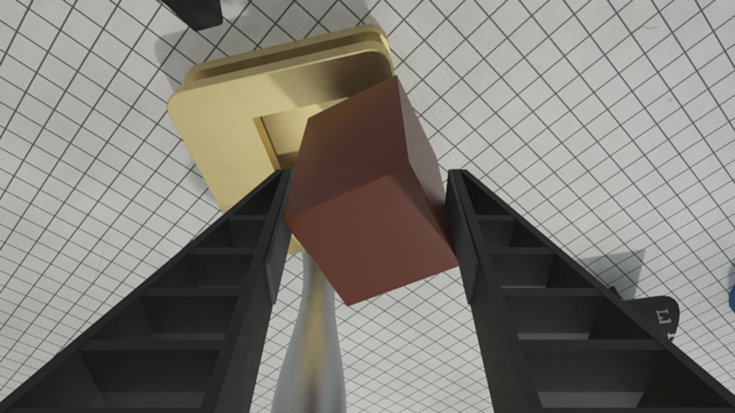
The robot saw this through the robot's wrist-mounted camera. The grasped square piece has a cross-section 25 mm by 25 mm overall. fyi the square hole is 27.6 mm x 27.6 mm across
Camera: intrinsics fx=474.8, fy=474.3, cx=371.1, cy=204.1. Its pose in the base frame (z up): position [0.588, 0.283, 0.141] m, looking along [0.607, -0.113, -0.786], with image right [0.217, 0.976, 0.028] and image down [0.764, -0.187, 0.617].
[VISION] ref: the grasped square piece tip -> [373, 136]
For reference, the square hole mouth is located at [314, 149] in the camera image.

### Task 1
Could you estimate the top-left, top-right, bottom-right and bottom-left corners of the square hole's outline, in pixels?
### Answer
[252, 118], [348, 97], [370, 177], [284, 194]

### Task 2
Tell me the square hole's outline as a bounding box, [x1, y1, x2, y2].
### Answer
[252, 97, 370, 194]

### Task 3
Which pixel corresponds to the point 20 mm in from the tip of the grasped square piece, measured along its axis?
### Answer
[374, 175]

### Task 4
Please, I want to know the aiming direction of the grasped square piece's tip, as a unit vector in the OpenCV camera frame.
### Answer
[0.00, -0.55, 0.83]

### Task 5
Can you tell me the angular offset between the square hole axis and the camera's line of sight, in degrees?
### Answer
32

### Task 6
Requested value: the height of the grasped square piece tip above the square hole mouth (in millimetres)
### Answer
11.1

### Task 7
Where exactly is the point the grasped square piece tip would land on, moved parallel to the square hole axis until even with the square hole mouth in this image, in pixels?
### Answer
[372, 116]

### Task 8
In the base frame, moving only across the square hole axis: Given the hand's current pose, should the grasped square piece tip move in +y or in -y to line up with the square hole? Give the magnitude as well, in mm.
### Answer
19.0 mm -y

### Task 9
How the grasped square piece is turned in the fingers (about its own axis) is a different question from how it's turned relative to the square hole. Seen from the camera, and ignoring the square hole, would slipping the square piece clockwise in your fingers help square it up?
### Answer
Yes

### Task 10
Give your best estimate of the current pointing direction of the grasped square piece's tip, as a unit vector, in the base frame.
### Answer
[0.08, 0.01, -1.00]

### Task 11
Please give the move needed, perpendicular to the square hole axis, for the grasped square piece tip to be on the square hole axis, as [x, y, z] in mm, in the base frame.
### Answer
[6.4, -19.0, 0.0]

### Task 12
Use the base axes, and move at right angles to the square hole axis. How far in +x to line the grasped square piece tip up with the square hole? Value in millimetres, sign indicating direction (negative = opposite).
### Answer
+6.4

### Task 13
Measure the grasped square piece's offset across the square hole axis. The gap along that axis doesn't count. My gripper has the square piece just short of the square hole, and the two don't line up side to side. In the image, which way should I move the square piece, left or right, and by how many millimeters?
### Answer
Left, 16.3 mm

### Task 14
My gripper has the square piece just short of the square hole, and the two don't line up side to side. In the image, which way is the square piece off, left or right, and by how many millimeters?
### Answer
Right, 16.3 mm

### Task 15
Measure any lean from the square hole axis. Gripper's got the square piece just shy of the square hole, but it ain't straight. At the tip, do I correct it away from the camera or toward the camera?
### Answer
Toward

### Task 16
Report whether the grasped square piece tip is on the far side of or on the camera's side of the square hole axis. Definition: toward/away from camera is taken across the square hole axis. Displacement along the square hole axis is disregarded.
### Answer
Camera's side

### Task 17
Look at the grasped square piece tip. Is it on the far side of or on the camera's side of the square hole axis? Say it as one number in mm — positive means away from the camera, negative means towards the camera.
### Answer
-11.6

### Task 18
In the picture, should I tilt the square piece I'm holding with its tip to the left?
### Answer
Yes

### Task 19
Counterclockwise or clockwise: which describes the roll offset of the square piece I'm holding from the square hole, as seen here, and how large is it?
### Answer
Counterclockwise, 14°.

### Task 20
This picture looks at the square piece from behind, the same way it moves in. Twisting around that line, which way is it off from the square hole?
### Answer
Counterclockwise.
